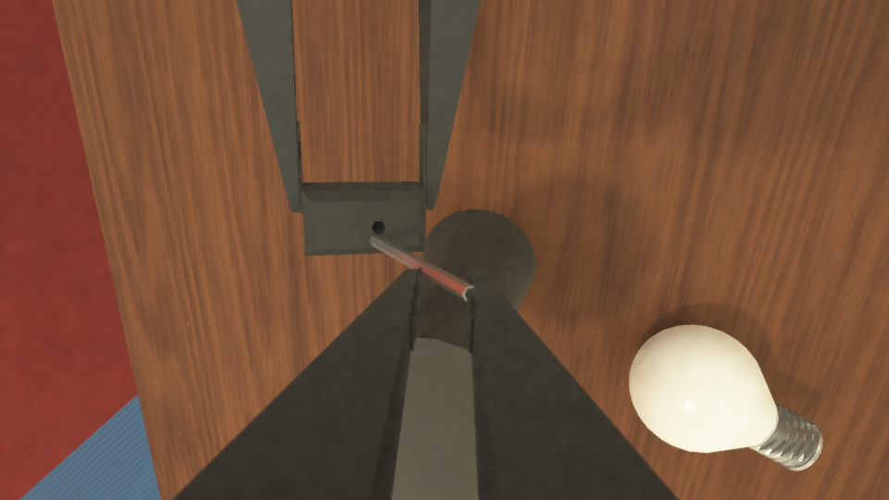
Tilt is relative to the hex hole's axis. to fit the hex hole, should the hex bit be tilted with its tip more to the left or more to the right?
right
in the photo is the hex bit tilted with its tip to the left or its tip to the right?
left
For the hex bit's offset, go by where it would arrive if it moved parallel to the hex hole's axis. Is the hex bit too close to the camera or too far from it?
Too far
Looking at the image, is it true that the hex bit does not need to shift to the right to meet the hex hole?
No
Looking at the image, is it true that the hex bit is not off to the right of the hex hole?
Yes
